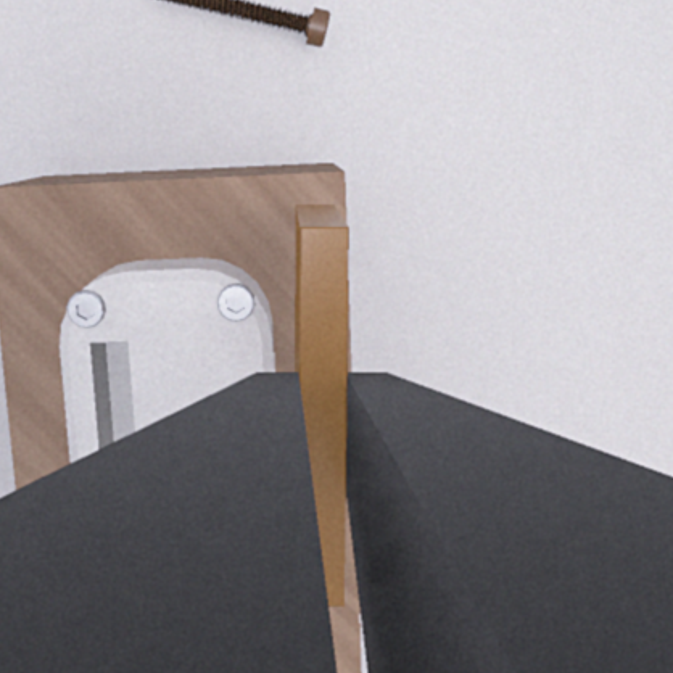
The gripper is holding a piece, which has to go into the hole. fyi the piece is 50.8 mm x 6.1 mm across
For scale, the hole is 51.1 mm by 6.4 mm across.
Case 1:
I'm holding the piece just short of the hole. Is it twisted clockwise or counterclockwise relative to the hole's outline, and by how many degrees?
Clockwise, 2.6 degrees.
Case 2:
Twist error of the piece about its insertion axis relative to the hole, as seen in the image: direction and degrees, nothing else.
clockwise 2.6°
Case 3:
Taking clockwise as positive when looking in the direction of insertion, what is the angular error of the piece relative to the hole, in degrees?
2.6°
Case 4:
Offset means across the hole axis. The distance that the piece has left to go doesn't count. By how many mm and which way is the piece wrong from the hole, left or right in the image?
27 mm right
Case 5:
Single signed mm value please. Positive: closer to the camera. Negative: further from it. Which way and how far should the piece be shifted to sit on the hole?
-30
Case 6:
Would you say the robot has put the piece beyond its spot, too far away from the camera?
No
